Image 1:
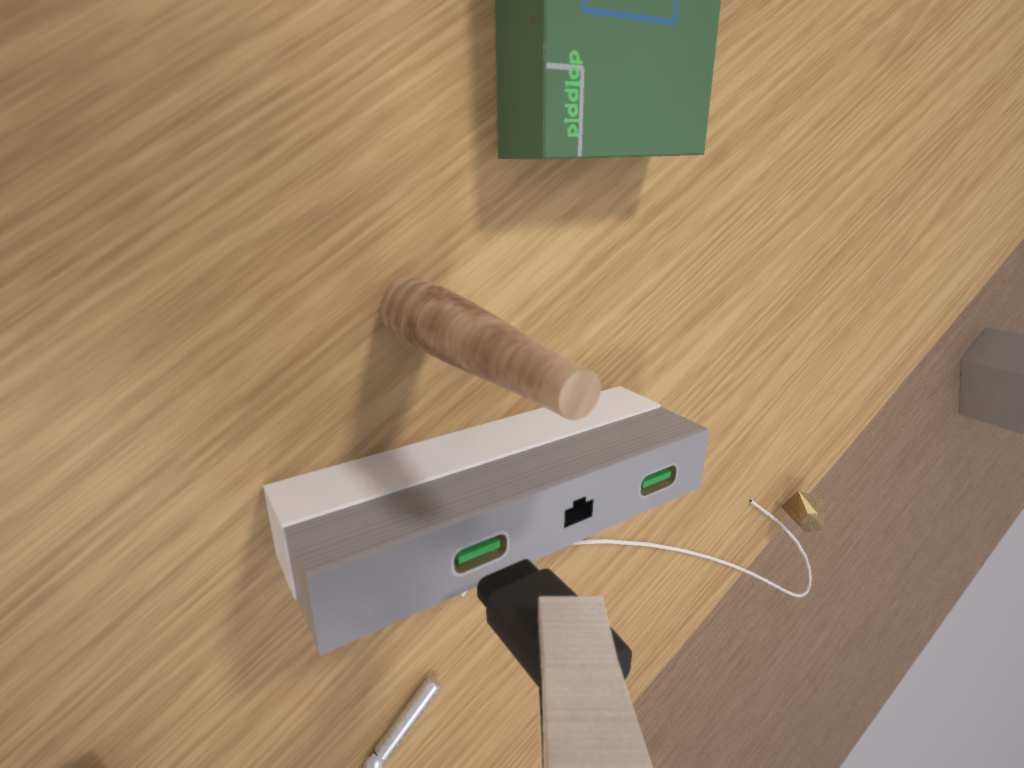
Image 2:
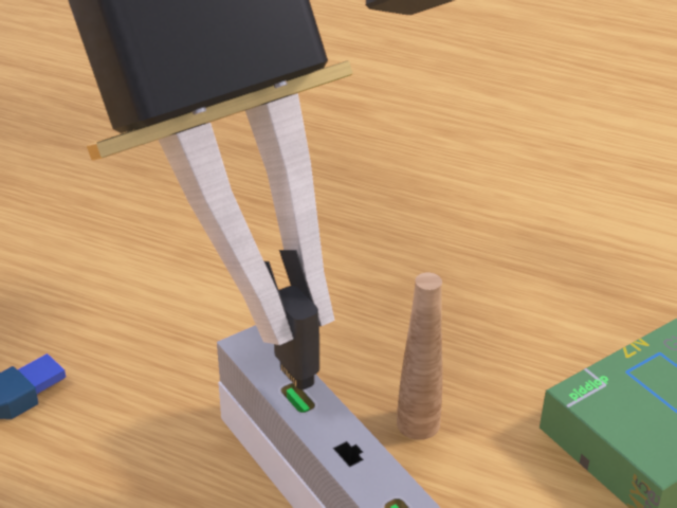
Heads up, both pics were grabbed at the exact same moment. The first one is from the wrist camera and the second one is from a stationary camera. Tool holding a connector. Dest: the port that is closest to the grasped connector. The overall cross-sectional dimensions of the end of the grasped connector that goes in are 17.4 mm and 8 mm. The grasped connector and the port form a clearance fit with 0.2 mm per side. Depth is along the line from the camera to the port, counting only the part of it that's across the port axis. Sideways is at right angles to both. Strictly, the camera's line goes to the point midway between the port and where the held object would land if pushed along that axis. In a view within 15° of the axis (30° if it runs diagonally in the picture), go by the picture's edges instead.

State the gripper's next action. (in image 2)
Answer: It's lined up and straight, so push it straight in.

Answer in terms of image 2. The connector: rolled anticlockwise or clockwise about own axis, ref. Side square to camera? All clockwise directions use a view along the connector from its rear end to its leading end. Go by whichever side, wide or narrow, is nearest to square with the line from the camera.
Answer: Anticlockwise

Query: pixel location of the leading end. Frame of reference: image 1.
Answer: (504, 578)

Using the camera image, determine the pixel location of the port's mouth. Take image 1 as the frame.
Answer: (481, 553)

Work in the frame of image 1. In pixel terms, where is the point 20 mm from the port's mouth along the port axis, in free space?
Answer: (519, 594)

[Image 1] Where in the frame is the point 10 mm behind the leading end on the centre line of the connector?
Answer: (524, 601)

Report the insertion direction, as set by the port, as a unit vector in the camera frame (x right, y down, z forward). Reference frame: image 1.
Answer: [-0.55, -0.32, 0.78]

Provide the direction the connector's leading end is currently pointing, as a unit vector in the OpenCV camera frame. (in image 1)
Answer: [-0.54, -0.32, 0.78]

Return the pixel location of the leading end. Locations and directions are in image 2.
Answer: (297, 375)

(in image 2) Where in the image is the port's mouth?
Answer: (297, 397)

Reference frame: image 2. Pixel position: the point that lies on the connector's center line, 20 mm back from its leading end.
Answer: (296, 339)

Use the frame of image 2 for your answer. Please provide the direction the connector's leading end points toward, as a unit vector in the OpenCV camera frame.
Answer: [-0.01, 0.78, 0.62]

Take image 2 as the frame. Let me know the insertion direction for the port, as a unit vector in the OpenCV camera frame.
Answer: [-0.01, 0.78, 0.62]

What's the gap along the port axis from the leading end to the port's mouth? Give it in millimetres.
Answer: 12.6 mm

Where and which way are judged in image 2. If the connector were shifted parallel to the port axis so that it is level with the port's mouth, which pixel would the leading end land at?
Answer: (297, 397)

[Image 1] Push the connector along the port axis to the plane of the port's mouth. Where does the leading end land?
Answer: (480, 553)
